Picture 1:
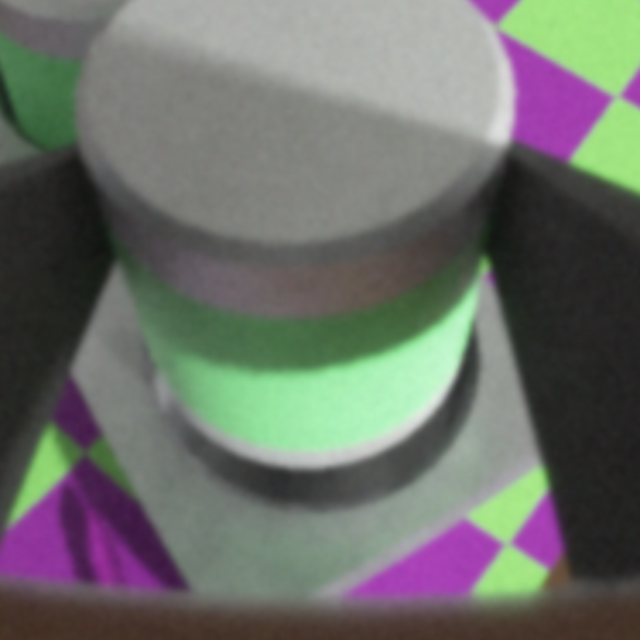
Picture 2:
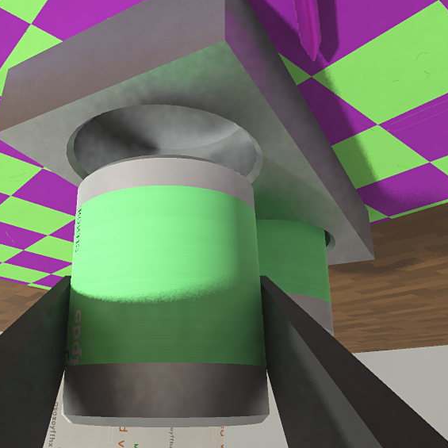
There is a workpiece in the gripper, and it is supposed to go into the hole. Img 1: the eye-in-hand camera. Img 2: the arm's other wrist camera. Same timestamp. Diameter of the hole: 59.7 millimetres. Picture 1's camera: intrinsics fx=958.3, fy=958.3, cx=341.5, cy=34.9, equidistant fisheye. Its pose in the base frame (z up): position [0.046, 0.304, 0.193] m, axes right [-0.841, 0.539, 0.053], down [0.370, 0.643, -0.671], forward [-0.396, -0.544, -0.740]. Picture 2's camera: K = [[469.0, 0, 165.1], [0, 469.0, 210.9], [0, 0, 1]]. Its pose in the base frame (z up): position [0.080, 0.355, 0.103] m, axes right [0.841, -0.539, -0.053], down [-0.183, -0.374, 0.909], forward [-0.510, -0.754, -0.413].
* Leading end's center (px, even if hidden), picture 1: (307, 326)
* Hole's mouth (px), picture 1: (311, 349)
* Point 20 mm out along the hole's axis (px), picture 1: (314, 302)
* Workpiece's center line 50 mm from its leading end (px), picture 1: (297, 152)
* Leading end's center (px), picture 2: (165, 192)
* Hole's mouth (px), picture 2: (164, 164)
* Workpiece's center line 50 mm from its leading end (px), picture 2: (165, 355)
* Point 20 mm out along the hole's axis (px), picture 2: (160, 220)
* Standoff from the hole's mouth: 10.1 mm
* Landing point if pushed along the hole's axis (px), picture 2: (167, 164)
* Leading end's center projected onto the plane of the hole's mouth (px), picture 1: (306, 348)
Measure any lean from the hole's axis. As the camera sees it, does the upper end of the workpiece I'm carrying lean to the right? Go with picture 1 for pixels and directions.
No
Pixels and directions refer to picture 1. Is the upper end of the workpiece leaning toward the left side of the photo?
Yes
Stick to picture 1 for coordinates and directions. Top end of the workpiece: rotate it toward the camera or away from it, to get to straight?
Toward
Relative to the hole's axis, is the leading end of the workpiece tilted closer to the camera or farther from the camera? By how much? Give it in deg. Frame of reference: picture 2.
Closer, 3°
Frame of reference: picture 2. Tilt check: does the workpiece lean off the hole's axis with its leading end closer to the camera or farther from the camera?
Closer
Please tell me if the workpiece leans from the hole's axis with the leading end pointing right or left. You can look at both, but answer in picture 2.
Left
